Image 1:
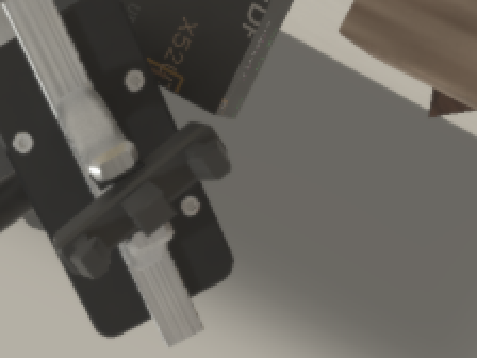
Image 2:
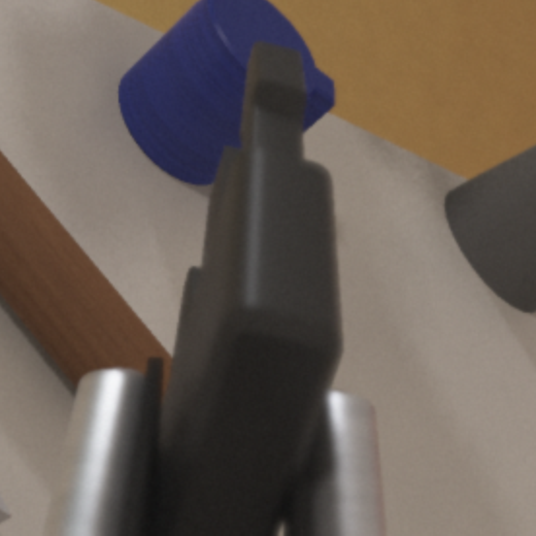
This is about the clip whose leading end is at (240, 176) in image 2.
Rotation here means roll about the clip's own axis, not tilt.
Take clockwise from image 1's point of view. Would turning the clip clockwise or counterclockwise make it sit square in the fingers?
Clockwise
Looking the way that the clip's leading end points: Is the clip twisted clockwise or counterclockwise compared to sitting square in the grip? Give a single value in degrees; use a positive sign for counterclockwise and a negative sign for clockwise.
-11
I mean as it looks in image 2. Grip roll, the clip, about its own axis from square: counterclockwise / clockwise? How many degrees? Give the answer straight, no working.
Clockwise, 11°
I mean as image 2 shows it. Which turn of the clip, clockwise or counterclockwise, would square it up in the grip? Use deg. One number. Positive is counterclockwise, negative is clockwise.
11
